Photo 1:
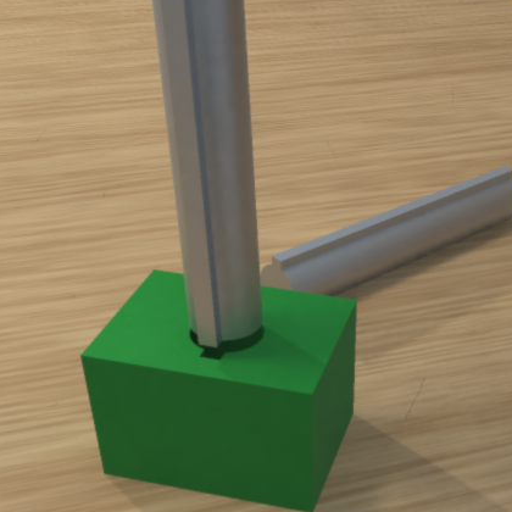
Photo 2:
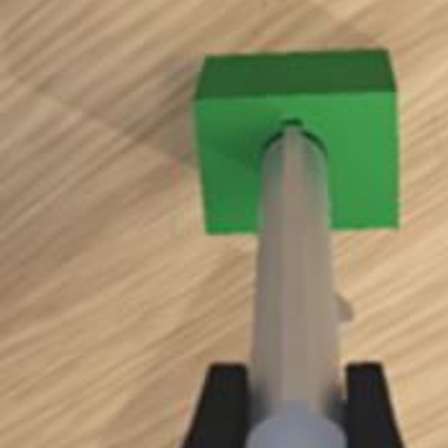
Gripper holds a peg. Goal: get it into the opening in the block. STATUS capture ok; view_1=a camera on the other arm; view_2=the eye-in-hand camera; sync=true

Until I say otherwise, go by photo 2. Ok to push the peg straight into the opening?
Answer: Yes. It's lined up and straight, so slide it straight in.
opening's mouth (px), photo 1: (227, 331)
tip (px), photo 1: (226, 320)
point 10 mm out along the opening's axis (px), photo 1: (223, 287)
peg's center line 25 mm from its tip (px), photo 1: (215, 200)
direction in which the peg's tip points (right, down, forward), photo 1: [-0.02, 0.78, 0.63]
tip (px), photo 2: (293, 163)
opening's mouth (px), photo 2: (293, 158)
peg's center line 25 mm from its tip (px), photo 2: (294, 219)
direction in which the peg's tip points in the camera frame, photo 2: [-0.04, -0.43, 0.90]
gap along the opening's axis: 2.5 mm
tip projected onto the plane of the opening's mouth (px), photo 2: (293, 158)
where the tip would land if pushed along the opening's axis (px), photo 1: (227, 331)

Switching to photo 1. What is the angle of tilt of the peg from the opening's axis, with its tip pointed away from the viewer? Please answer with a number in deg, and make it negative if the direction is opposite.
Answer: -1
